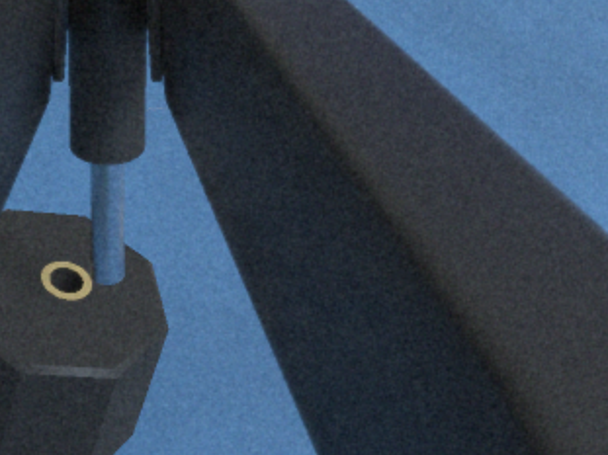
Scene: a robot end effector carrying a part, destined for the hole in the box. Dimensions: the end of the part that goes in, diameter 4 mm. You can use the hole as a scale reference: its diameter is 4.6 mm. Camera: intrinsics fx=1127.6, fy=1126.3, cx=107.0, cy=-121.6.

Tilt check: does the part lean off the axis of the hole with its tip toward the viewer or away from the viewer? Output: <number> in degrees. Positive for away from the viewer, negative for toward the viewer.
-3.4
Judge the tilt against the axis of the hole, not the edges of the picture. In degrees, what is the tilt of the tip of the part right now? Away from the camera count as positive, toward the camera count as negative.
-3.4°
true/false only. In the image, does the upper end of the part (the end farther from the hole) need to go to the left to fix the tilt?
false
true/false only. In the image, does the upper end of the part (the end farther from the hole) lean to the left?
true
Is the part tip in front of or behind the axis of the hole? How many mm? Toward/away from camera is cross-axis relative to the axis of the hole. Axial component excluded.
In front, 9 mm
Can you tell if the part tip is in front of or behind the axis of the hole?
In front
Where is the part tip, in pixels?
[107, 278]
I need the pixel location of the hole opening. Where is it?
[66, 280]
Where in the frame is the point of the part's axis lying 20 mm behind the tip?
[107, 129]
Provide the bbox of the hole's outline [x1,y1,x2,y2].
[49, 267, 83, 293]
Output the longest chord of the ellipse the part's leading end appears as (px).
23 px
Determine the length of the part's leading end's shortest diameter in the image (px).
15 px
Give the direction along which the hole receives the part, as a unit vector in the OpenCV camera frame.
[-0.23, 0.90, 0.38]
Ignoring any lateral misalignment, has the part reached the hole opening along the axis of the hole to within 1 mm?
No
